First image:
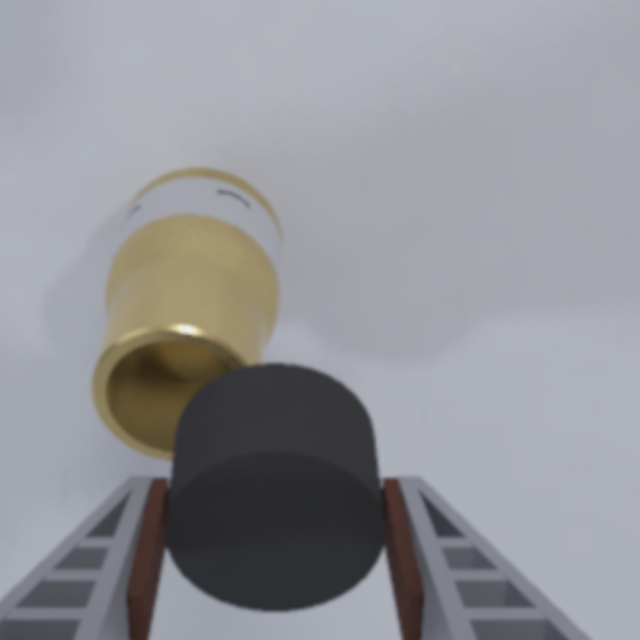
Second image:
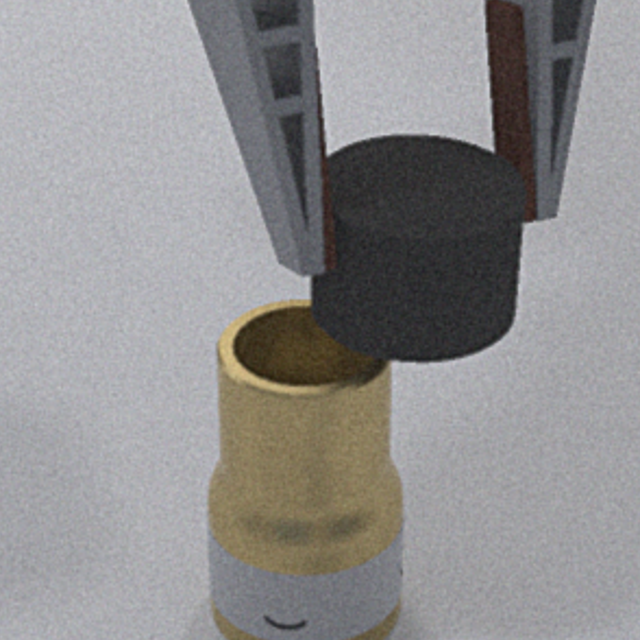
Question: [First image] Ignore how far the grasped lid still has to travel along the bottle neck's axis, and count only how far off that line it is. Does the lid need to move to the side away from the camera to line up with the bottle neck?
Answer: No
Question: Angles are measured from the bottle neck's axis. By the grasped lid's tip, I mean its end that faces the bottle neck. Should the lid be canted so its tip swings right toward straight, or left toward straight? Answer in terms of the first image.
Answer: Right
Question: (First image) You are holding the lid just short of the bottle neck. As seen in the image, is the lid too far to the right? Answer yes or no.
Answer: Yes
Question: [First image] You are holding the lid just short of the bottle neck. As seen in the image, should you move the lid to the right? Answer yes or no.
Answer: No
